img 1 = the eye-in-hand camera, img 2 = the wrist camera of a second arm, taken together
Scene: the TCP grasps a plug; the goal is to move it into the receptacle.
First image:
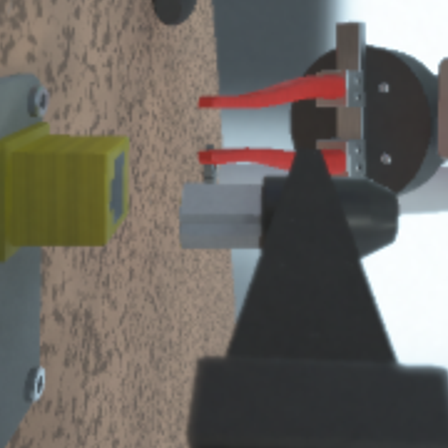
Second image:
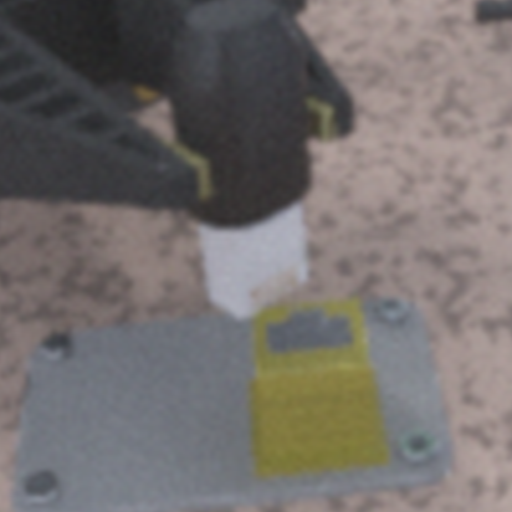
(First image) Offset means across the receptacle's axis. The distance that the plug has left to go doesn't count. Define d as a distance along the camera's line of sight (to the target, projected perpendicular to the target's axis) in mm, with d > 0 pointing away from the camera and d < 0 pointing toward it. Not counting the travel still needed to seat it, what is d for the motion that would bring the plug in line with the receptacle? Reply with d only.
-5
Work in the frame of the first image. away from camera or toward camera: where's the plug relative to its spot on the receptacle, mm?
away from camera, 5 mm
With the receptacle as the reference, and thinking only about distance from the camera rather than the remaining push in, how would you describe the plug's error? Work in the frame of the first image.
Further from the camera than the target
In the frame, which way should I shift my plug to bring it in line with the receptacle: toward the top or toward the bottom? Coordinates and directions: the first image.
top
